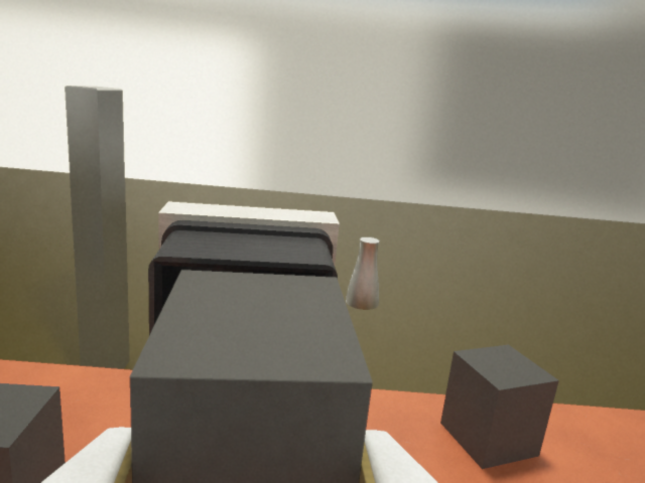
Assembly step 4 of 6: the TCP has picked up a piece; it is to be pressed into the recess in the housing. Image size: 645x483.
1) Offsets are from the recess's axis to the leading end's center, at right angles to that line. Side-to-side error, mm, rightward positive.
4.8 mm
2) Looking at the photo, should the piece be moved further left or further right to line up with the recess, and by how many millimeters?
Further left, 4.8 mm
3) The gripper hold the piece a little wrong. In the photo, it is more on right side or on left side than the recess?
Right side
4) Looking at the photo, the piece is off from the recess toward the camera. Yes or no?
Yes
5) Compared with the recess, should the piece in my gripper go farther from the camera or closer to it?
It should go farther from the camera.
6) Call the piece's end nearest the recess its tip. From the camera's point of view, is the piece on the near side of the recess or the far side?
The near side.
